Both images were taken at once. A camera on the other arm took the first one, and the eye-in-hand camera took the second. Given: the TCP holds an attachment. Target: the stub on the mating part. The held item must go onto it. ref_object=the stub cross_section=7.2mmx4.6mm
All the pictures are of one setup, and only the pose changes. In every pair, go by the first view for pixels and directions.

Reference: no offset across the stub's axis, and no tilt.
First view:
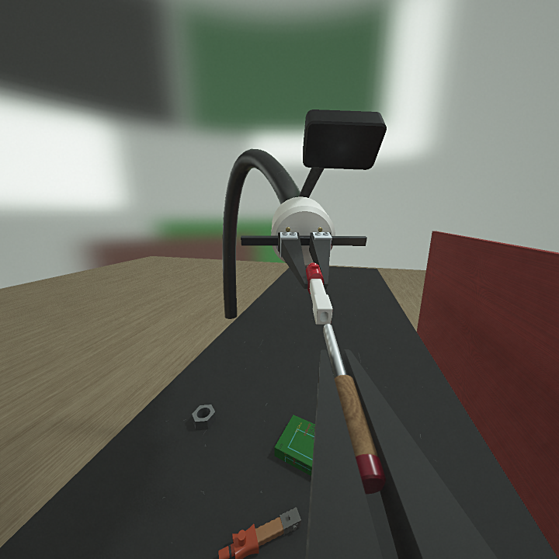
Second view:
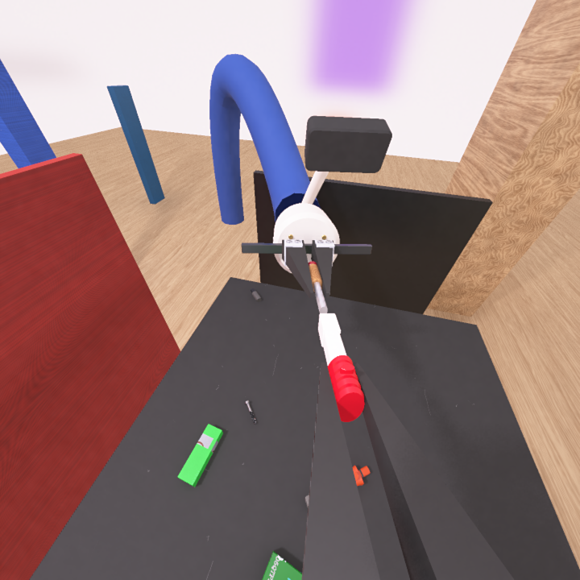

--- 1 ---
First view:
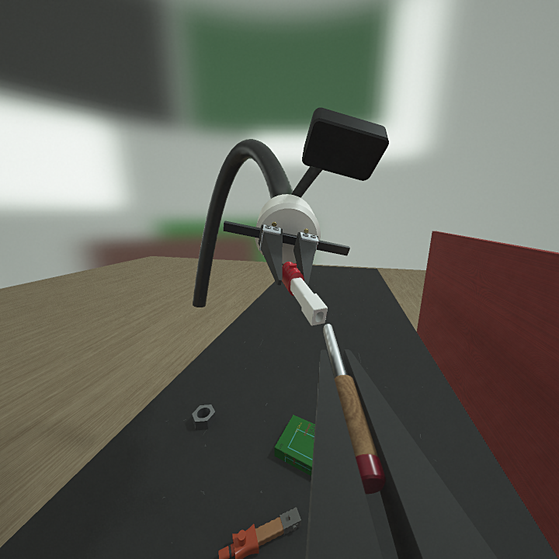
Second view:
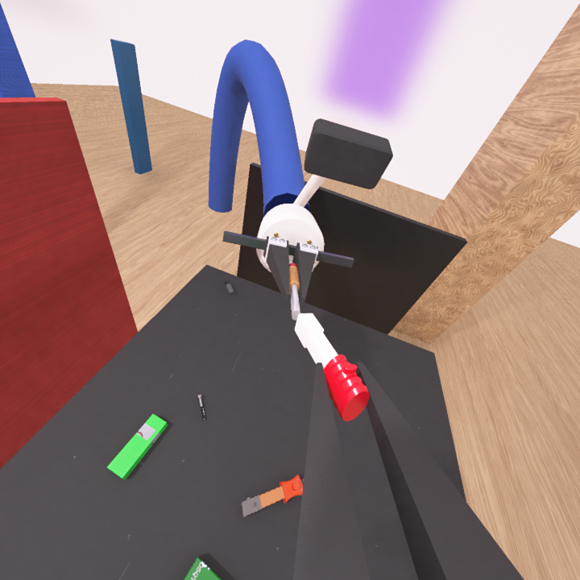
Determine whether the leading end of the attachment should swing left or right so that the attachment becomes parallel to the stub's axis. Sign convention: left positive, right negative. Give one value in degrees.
17
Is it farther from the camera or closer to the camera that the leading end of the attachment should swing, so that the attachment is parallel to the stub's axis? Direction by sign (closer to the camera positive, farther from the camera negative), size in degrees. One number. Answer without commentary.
7
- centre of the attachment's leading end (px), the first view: [319, 316]
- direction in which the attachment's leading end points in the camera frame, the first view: [0.32, 0.47, -0.82]
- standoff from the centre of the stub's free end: 7.8 mm

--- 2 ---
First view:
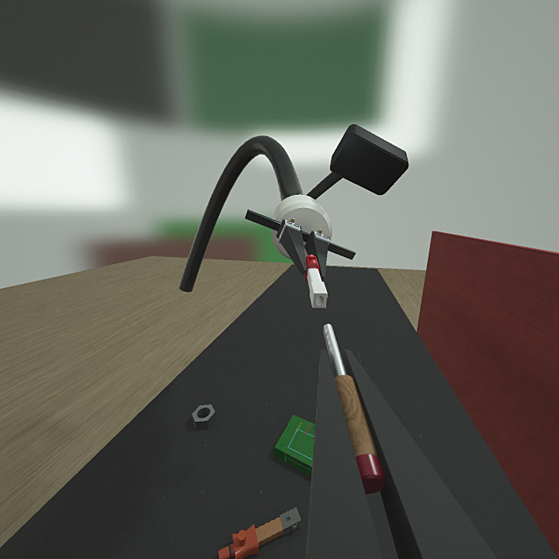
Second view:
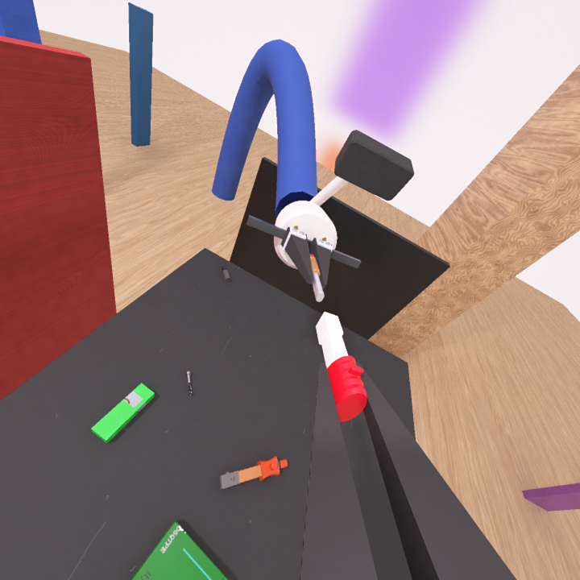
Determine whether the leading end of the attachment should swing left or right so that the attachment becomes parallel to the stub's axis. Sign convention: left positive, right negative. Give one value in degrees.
0
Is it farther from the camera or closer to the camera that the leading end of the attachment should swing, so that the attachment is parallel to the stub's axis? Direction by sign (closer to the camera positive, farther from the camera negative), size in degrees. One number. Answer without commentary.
0
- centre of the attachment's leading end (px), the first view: [319, 300]
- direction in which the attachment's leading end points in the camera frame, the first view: [0.01, 0.47, -0.88]
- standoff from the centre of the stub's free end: 26.8 mm
